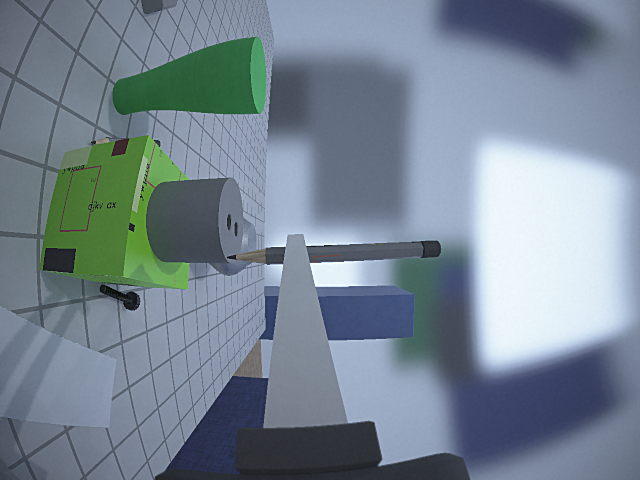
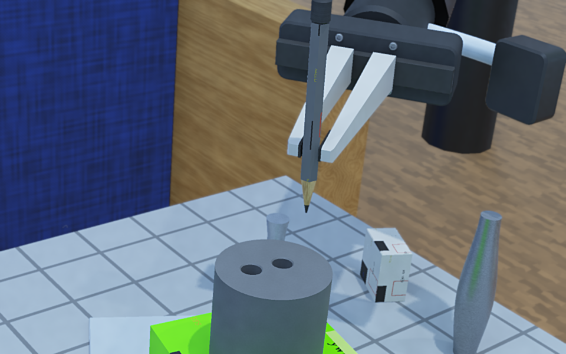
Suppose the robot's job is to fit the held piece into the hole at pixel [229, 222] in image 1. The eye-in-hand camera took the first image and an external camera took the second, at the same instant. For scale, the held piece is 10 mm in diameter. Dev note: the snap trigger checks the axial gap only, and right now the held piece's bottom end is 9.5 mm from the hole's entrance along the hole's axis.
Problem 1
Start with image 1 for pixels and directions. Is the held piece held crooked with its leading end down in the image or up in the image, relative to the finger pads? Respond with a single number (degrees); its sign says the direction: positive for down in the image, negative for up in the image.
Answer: 0

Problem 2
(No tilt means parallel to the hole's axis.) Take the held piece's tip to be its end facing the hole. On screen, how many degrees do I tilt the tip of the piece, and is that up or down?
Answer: 2°, up

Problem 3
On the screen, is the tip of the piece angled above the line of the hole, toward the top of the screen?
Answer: No

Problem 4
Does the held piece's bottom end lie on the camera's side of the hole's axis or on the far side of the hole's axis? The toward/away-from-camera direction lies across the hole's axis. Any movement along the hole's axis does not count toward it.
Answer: Camera's side

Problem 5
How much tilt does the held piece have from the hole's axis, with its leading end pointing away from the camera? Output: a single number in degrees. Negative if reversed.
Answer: -5

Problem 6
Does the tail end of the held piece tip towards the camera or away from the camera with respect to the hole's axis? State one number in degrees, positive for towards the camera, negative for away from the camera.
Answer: -5
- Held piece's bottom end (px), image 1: (227, 257)
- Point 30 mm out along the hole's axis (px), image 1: (273, 221)
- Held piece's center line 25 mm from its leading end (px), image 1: (272, 256)
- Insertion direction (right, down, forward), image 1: [-1.00, 0.00, 0.00]
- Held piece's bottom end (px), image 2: (306, 212)
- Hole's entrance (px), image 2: (282, 262)
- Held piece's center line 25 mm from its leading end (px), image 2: (309, 172)
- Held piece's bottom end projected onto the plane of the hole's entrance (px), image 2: (304, 228)
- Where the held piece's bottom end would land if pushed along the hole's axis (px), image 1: (211, 257)

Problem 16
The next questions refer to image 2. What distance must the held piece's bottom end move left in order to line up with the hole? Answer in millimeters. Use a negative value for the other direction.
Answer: 9.5
